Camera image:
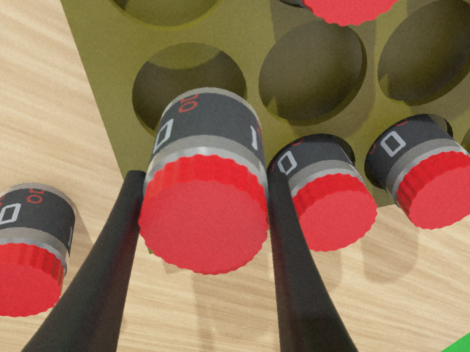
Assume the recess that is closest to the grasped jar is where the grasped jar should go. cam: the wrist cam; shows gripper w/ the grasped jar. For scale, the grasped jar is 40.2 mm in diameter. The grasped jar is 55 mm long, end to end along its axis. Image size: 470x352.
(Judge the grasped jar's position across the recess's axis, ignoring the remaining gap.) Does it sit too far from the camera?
Yes.
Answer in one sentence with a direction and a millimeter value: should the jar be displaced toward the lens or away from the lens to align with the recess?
It should be displaced 6.2 mm toward the lens.
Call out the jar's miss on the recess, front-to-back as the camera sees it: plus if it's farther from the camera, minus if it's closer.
+6.2 mm
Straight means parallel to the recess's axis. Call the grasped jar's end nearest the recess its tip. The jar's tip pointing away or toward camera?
away
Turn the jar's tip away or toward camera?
toward
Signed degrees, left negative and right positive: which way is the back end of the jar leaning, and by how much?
-10°
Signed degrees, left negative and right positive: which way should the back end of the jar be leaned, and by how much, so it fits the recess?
+10°
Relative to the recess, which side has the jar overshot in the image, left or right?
Right
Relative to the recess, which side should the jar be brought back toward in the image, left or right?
Left
